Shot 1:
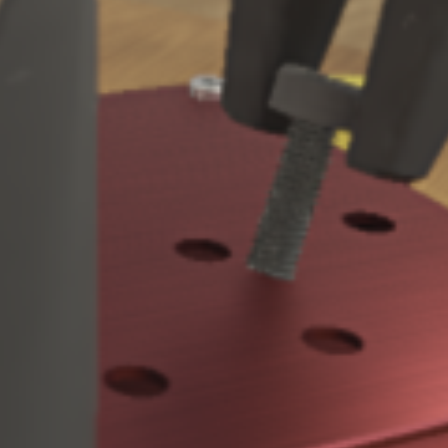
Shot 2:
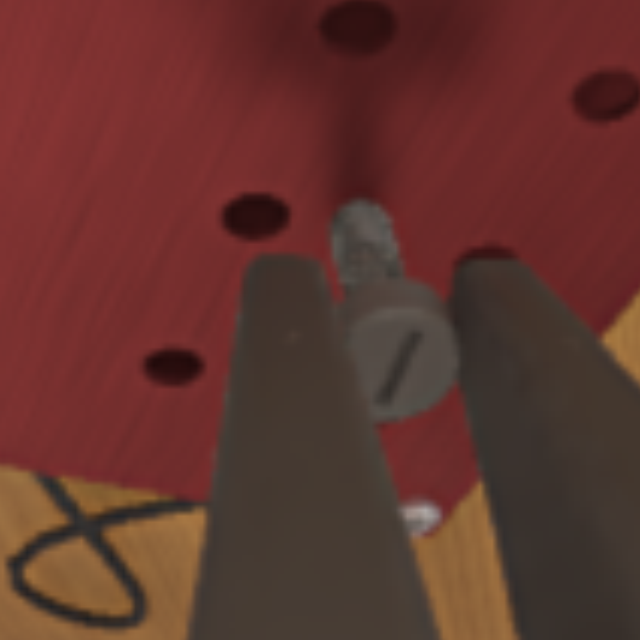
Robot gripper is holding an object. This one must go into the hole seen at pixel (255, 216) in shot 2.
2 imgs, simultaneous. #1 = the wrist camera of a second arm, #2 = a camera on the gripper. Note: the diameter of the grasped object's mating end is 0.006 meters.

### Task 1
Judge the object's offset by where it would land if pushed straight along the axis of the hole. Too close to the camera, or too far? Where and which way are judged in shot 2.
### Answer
Too far.
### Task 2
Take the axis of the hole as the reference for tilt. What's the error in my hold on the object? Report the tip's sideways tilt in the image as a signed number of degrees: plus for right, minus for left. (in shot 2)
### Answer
-4°
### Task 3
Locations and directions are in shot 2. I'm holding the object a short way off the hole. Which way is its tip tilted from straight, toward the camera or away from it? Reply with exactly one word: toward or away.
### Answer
away
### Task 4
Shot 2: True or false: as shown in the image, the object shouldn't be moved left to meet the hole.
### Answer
False
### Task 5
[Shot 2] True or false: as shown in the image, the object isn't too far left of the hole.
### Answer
True
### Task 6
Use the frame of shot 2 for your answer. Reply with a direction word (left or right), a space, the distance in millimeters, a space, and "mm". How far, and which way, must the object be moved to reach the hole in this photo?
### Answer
left 9.5 mm
